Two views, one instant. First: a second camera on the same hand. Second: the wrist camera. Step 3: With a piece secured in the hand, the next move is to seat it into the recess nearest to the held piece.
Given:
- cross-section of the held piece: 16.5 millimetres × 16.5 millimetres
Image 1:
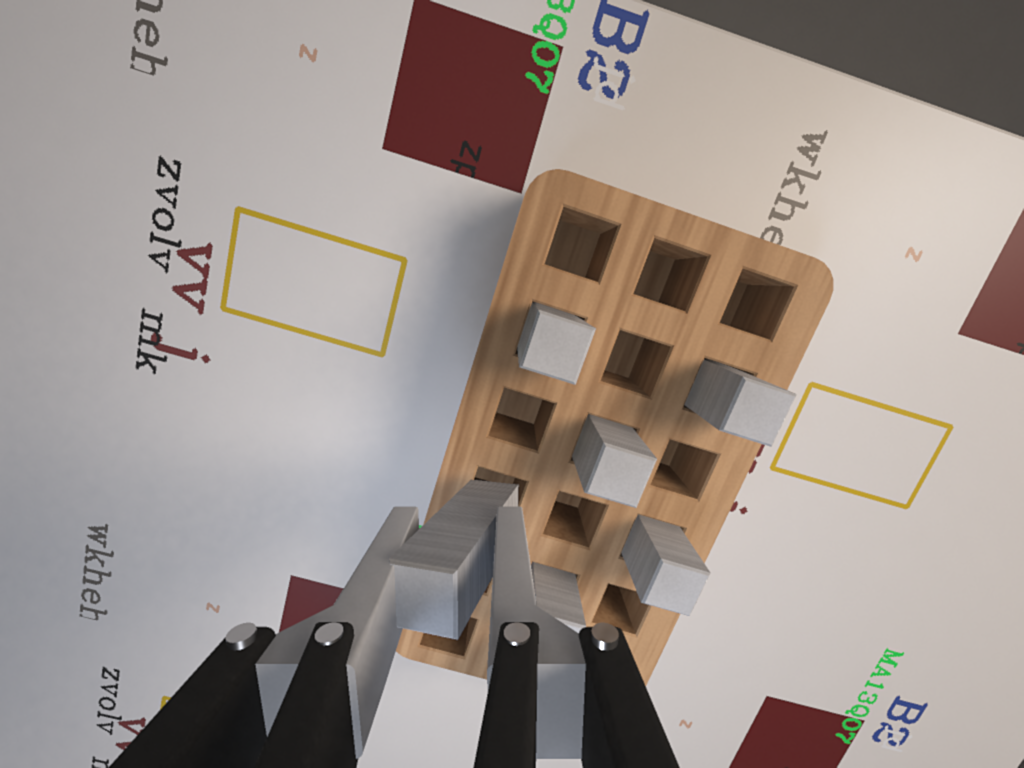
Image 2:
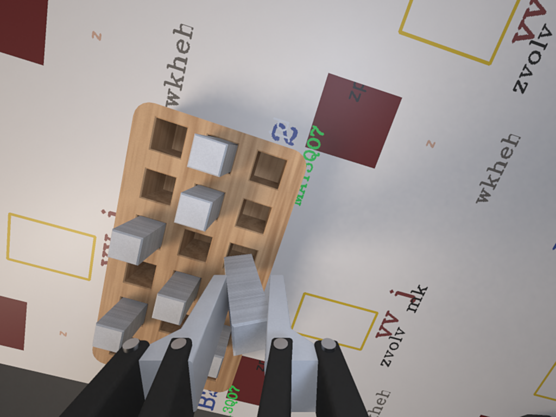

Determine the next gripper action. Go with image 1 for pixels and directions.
Swing the piece's back end 15° right and 5° away from the camera, pivoting on its leading end. Twist it 18° clockwise, as seen from its back end. Move the piece 1 mm away from the camera. Then guide it straight in.

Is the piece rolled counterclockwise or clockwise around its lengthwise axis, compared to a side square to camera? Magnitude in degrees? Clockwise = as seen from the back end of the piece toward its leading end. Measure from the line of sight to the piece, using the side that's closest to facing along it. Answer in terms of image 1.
counterclockwise, 35°

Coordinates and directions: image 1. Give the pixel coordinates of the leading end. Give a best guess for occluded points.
(494, 504)

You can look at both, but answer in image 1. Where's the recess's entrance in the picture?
(494, 497)

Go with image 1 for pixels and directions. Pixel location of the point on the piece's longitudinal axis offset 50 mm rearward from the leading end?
(431, 587)

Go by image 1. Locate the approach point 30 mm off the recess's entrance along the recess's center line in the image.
(491, 546)

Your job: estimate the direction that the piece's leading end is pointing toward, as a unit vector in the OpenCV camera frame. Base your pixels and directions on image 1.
[0.26, -0.13, 0.96]

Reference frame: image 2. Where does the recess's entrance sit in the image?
(240, 259)

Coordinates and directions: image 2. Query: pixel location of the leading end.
(238, 266)

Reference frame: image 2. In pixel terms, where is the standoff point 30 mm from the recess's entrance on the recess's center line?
(231, 284)

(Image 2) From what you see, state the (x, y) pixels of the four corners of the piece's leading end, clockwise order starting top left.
(225, 257), (250, 254), (250, 275), (226, 278)

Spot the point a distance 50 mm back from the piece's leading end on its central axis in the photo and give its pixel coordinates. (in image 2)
(251, 328)

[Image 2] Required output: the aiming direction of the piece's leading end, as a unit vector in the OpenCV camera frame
[-0.26, -0.32, 0.91]

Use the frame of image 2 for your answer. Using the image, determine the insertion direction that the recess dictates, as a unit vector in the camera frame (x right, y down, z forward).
[0.00, -0.23, 0.97]

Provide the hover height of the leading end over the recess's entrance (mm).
8 mm

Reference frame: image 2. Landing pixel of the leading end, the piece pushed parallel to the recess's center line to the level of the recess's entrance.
(240, 261)

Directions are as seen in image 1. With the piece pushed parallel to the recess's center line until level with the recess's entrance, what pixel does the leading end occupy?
(495, 494)

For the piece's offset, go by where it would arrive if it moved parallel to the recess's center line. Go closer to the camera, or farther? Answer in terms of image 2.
Closer.

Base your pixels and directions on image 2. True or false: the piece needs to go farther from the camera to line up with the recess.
False
